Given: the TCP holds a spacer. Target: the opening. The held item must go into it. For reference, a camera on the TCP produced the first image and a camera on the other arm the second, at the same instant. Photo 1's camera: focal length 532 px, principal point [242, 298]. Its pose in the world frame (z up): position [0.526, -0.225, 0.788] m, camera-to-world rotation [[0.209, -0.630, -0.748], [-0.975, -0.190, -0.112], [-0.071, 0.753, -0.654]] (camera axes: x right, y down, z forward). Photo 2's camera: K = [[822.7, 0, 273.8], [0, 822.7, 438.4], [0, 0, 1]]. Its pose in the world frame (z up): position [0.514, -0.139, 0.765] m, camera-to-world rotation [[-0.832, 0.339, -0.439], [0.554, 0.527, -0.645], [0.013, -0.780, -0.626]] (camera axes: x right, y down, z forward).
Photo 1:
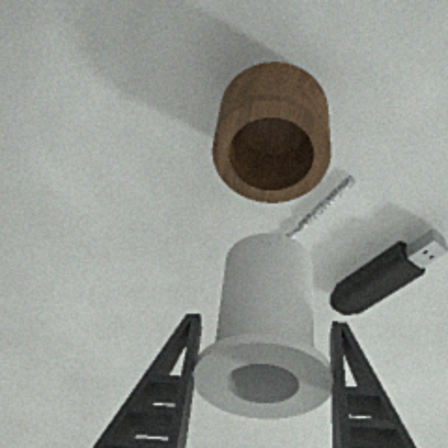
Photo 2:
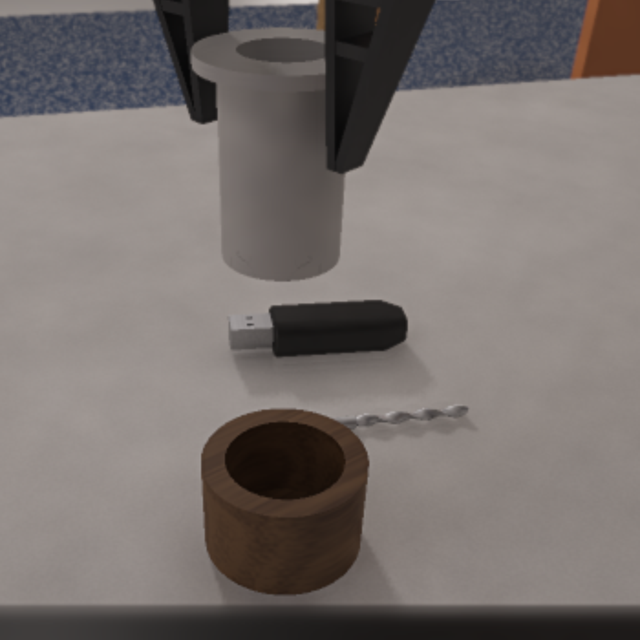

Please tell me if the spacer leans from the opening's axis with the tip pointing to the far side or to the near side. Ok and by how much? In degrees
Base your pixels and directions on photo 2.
0°
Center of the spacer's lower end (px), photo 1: [268, 265]
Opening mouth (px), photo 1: [271, 156]
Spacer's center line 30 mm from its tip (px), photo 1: [262, 379]
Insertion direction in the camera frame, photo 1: [0.07, -0.75, 0.65]
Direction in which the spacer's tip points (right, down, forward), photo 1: [0.07, -0.75, 0.65]
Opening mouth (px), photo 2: [284, 458]
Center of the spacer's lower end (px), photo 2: [280, 253]
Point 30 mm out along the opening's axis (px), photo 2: [288, 328]
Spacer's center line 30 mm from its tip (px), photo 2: [284, 58]
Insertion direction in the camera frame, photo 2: [-0.01, 0.78, 0.63]
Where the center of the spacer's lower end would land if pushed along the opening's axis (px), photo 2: [276, 459]
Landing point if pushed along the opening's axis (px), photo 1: [274, 152]
